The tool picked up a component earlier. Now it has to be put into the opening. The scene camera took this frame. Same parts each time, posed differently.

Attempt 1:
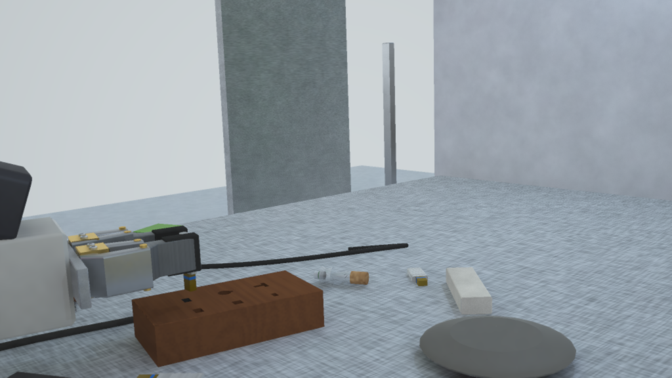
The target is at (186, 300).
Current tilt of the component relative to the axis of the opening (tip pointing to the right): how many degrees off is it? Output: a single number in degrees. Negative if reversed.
0.0

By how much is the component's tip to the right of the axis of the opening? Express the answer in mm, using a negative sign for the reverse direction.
3

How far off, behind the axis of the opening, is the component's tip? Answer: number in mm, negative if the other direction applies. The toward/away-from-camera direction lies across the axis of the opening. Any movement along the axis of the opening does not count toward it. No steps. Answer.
-10

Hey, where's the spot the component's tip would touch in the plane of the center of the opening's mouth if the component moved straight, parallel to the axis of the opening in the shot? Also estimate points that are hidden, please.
(191, 304)

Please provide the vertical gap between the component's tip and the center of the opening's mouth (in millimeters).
10

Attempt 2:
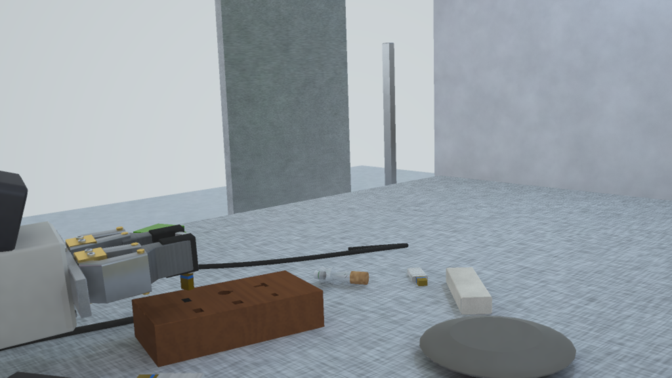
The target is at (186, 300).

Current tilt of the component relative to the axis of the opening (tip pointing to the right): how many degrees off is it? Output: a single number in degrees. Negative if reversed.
0.0

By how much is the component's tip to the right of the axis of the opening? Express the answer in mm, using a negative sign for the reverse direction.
1

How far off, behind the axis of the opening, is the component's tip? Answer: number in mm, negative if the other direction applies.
-4

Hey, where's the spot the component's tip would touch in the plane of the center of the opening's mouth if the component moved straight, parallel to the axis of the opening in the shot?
(188, 301)

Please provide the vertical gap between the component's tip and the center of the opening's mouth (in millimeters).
9

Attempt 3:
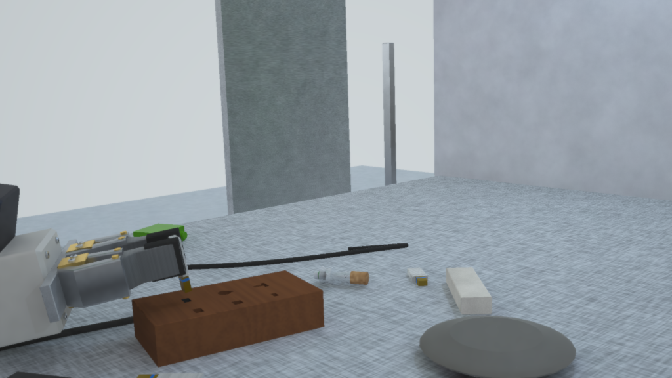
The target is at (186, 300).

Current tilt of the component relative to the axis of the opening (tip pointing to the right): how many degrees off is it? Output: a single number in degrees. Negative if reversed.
8.4

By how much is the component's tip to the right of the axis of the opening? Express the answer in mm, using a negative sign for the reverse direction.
1

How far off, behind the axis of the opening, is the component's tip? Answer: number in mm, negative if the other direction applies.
-3

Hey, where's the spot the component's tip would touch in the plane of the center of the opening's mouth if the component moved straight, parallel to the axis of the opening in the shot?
(187, 301)

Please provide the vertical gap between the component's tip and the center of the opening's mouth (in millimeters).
8

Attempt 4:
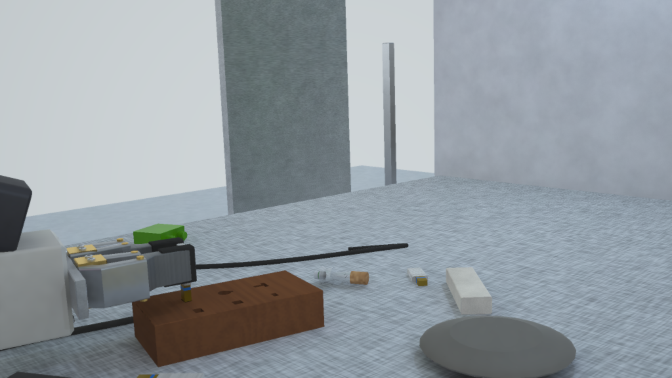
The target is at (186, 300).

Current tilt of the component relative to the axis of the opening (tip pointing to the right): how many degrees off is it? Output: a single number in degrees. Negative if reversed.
0.0

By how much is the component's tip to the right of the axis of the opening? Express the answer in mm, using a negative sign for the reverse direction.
0

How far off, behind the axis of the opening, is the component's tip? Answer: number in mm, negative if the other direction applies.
0

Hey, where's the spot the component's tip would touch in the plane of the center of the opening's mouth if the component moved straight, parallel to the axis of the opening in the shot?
(186, 300)

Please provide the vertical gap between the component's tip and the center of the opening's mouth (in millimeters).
0

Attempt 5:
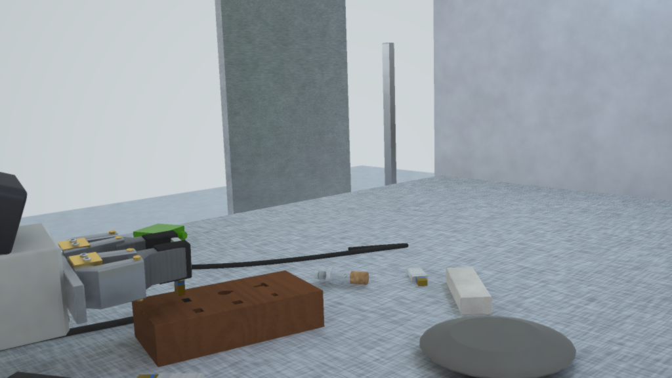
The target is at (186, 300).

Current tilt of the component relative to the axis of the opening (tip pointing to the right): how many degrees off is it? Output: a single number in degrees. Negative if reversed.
-1.2

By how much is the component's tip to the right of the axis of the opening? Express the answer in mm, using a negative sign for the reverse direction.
-4

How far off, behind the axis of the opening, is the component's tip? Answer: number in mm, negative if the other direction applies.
0

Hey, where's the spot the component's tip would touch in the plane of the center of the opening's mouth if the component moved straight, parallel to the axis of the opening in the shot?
(180, 301)

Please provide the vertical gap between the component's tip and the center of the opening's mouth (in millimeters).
5

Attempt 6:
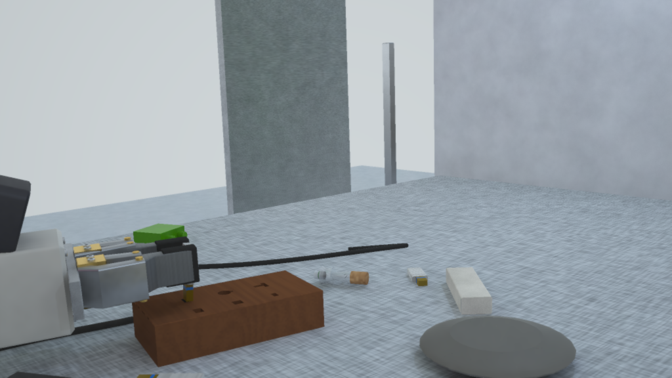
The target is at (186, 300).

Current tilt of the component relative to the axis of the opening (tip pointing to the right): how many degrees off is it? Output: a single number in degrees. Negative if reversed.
-4.0

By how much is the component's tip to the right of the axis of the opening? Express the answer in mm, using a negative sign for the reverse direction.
1

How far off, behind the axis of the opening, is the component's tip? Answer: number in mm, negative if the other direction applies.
-3

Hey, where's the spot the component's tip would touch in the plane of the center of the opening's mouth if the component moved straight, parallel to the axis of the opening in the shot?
(188, 301)

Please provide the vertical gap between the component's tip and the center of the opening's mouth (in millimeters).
1

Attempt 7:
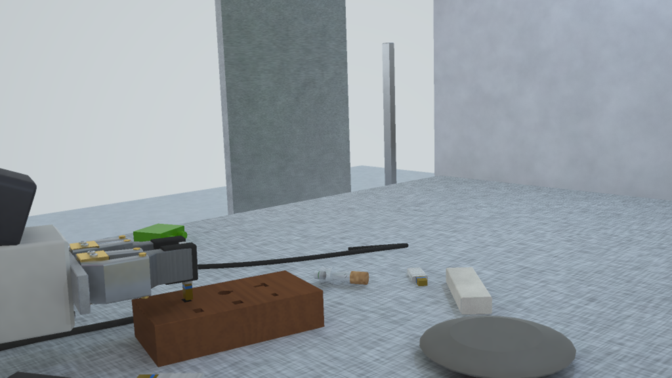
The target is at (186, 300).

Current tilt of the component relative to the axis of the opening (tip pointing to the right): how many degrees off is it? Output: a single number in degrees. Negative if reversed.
0.0

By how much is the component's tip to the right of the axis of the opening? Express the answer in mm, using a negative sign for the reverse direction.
1

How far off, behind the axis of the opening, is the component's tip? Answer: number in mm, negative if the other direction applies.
1

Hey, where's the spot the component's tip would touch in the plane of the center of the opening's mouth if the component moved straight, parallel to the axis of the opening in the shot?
(188, 299)

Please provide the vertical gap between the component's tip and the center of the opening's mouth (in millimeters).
1

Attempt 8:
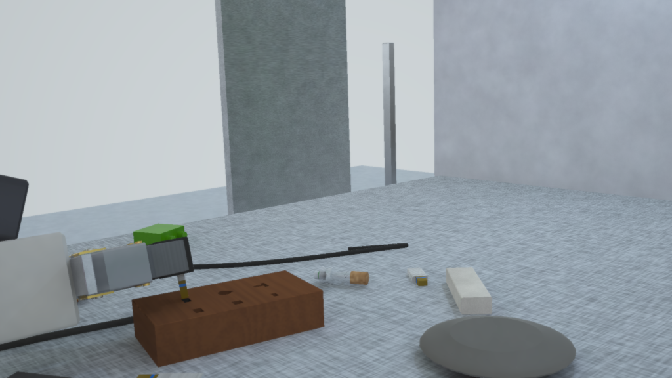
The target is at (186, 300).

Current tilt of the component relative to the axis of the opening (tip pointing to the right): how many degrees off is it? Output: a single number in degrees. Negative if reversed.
6.4

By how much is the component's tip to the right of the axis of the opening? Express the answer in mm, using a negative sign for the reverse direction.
-1

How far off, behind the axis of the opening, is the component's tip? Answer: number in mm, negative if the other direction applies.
1

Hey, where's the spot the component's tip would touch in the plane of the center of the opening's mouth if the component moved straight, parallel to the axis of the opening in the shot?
(185, 299)

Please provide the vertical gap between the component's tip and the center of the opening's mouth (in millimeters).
1
